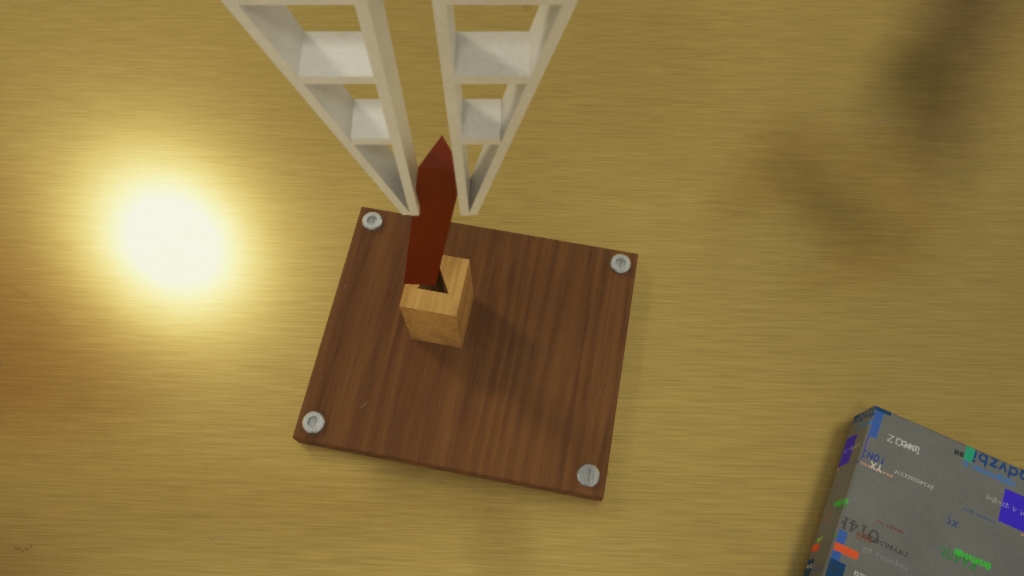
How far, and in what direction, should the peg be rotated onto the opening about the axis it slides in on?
11 degrees clockwise
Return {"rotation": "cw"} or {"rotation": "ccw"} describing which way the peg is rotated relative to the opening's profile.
{"rotation": "ccw"}
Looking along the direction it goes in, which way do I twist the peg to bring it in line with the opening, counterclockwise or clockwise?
Twist it 11° clockwise.
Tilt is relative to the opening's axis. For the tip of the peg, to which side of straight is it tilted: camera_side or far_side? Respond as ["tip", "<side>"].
["tip", "far_side"]
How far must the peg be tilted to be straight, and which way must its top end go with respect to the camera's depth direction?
6 degrees, top end away from the camera
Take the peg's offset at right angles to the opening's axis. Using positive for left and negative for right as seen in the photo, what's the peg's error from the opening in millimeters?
+3.6 mm
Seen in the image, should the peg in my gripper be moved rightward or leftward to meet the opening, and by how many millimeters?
Rightward, 3.6 mm
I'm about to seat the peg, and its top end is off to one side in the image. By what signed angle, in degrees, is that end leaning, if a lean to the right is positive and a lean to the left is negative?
9°
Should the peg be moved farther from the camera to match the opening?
Yes
